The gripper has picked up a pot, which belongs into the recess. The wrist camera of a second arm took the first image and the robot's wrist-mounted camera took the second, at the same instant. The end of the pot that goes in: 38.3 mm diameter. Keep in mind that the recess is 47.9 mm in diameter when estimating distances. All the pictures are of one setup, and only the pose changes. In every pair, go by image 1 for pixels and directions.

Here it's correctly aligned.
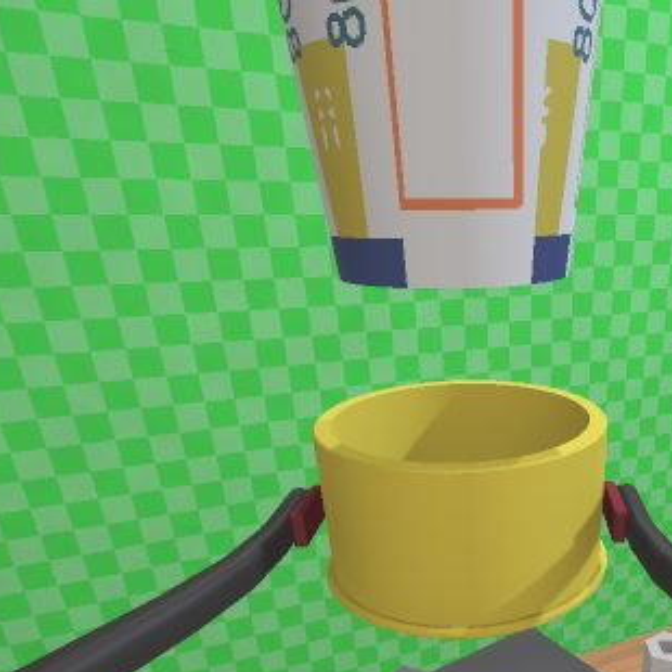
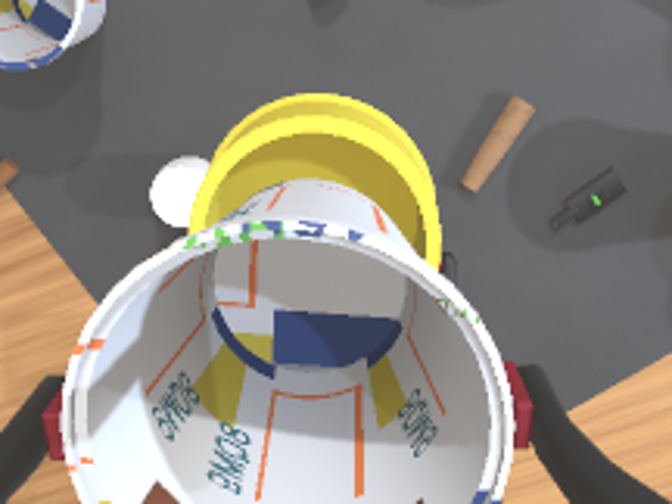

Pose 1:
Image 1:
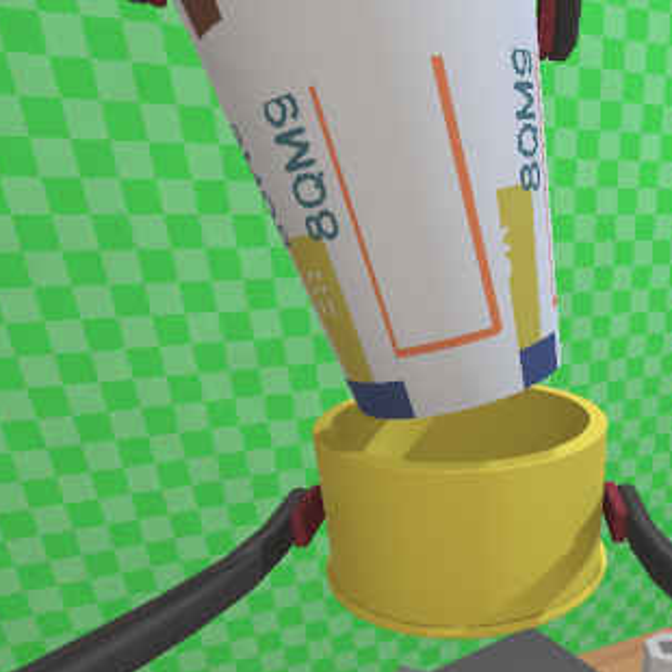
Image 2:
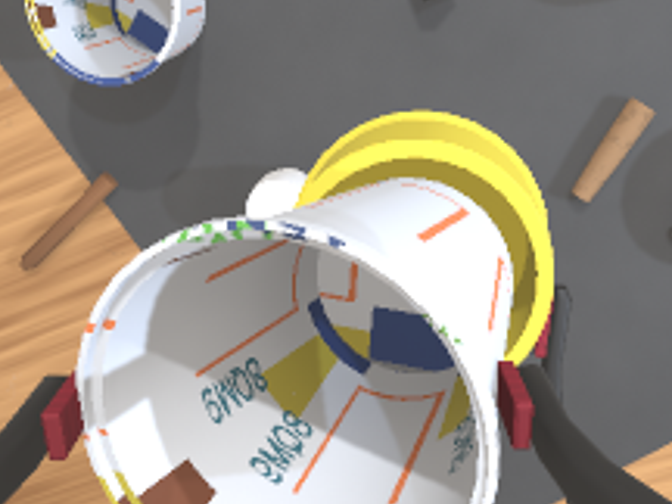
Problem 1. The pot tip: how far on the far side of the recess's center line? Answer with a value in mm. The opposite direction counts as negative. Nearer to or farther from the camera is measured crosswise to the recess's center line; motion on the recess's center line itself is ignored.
2.3
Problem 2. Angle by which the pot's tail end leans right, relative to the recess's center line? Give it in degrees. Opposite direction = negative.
-11.5
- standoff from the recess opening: 6.2 mm

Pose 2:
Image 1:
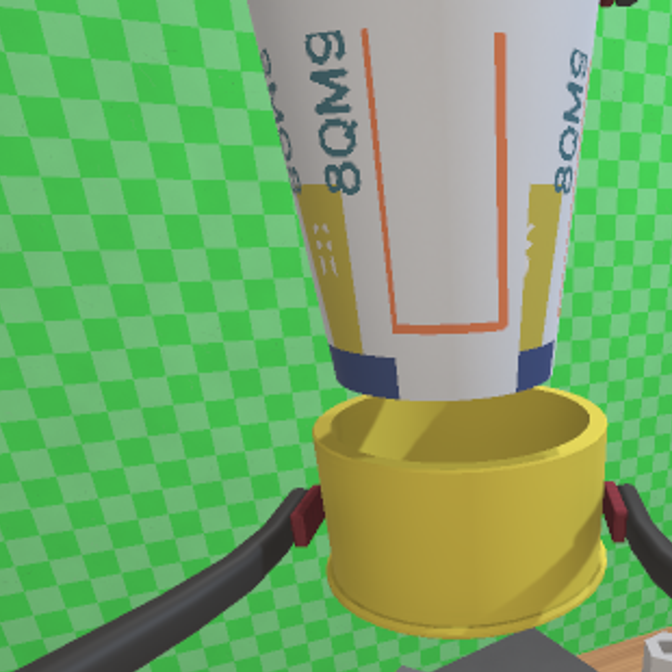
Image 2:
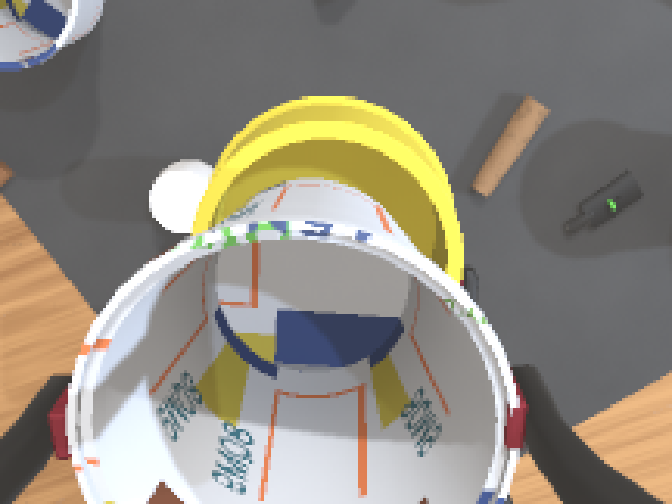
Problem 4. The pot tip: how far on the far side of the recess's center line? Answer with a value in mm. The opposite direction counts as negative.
-1.0
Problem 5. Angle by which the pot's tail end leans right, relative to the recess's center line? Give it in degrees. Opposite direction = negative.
0.3
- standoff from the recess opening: 8.8 mm

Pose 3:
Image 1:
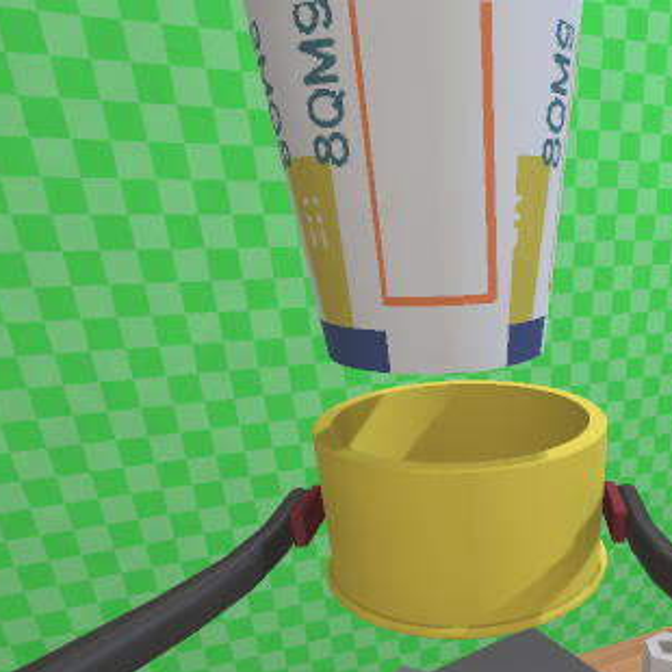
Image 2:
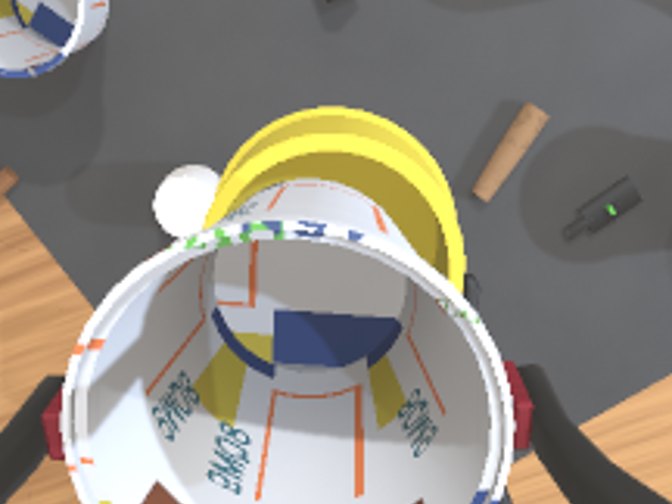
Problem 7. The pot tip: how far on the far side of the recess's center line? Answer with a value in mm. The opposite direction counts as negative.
1.8
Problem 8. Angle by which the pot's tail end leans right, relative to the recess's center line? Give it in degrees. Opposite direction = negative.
0.0
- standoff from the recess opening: 12.3 mm

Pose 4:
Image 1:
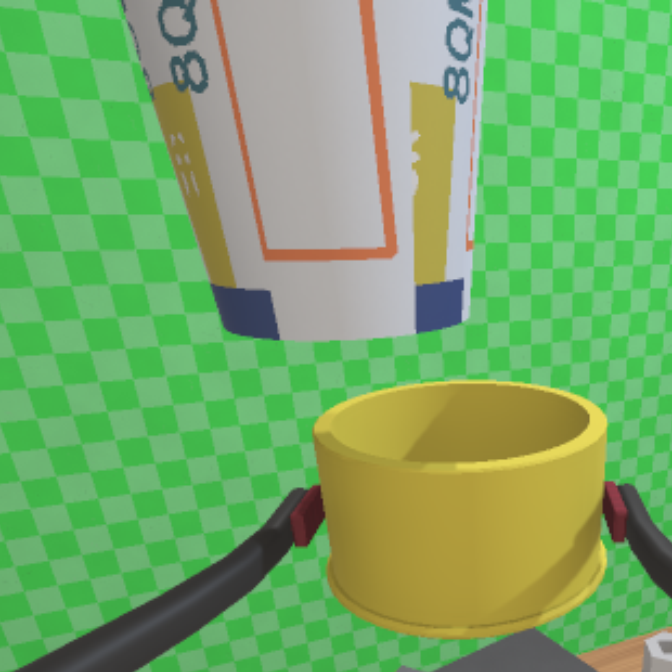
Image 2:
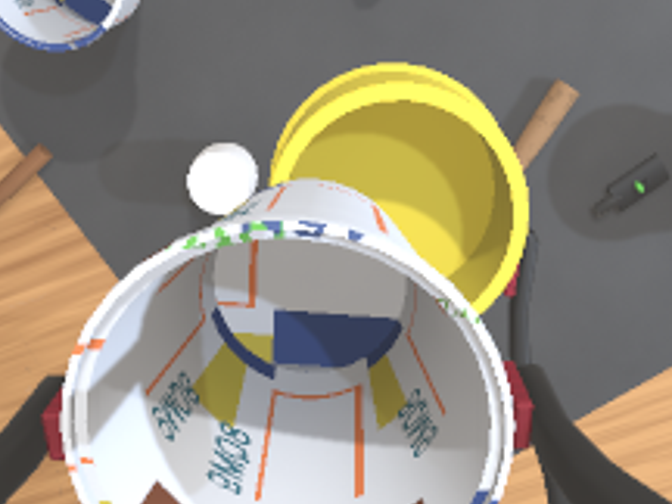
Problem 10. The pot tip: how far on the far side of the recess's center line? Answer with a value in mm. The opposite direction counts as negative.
-5.6
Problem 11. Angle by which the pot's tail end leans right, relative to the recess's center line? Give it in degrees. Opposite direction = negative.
0.0
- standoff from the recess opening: 19.2 mm

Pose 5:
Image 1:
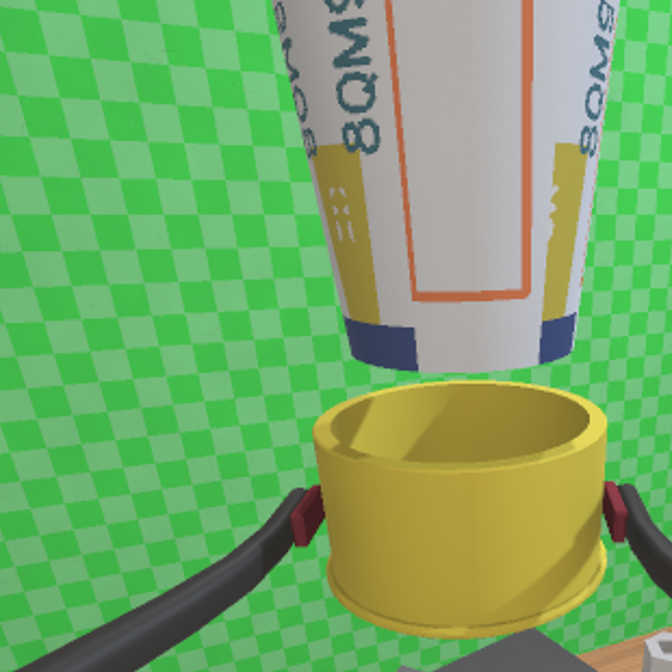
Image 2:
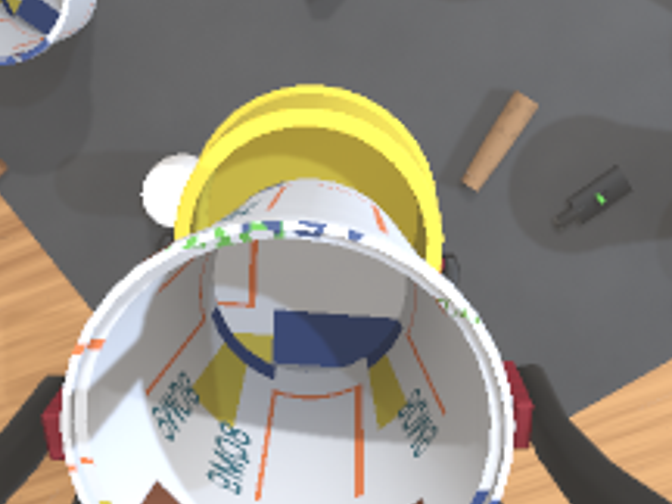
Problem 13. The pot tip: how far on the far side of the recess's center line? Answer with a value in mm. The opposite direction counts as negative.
-2.7
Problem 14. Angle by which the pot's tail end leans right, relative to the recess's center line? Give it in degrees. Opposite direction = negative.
0.0
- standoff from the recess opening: 13.4 mm
